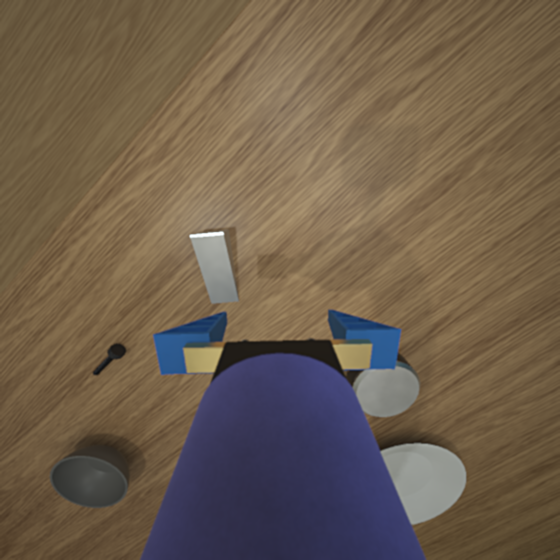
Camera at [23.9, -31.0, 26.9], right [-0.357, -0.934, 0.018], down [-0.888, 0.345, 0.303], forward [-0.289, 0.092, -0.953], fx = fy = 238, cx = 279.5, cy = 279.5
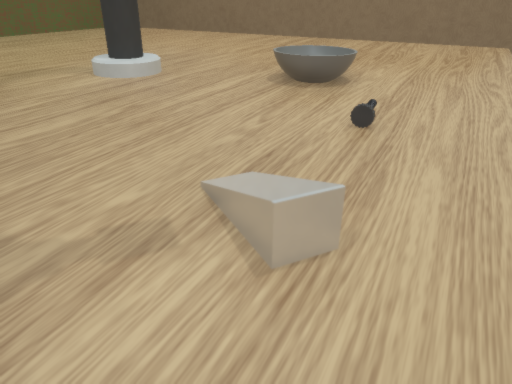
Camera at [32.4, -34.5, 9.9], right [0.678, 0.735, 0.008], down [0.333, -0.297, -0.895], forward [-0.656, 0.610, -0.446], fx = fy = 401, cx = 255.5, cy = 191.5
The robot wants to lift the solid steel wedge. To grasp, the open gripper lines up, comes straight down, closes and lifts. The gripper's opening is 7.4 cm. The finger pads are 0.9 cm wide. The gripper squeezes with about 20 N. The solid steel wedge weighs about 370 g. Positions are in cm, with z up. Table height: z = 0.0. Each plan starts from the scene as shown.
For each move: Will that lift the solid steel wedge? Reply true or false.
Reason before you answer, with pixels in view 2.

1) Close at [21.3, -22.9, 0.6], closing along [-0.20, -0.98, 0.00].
Open fingertips: [202, 241] and [336, 199]
Their height above the table: 0.6 cm
Way in: clear.
The fingers overlap it by 1.8 cm from their tips.
Width at the pads: 3.3 cm
Once gripped, the pads press on it about 5° from head-on.
Weight: about 370 g
Center of mass: [271, 205], 0.5 cm horizontally from the middle of where it's gripped
The pads can hold that.
Answer: true

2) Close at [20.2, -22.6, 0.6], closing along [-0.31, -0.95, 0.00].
Open fingertips: [191, 223] and [328, 193]
Their height above the table: 0.6 cm
Way in: clear.
The fingers overlap it by 1.4 cm from their tips.
Width at the pads: 3.2 cm
Once gripped, the pads press on it head-on.
Weight: about 370 g
Center of mass: [271, 205], 0.7 cm horizontally from the middle of where it's gripped
The pads can hold that.
Answer: true

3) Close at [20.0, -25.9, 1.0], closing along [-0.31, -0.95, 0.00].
Open fingertips: [117, 240] and [281, 204]
Their height above the table: 1.0 cm
Way in: a finger hits the solid steel wedge at [291, 184].
Answer: false

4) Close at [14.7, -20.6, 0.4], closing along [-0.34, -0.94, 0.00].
Open fingertips: [165, 175] and [280, 158]
Their height above the table: 0.4 cm
Way in: clear.
Between the pads: nothing. They close 1.0 cm to the side of it.
Answer: false

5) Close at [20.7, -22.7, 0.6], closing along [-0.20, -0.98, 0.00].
Open fingertips: [199, 232] and [330, 193]
Their height above the table: 0.6 cm
Way in: clear.
The fingers overlap it by 1.6 cm from their tips.
Width at the pads: 3.3 cm
Once gripped, the pads press on it about 5° from head-on.
Weight: about 370 g
Center of mass: [271, 205], 0.1 cm horizontally from the middle of where it's gripped
The pads can hold that.
Answer: true

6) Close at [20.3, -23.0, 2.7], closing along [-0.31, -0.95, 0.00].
Open fingertips: [181, 184] and [330, 157]
Their height above the table: 2.7 cm
Way in: clear.
Between the pads: nothing. They close 0.7 cm short of it.
Answer: false
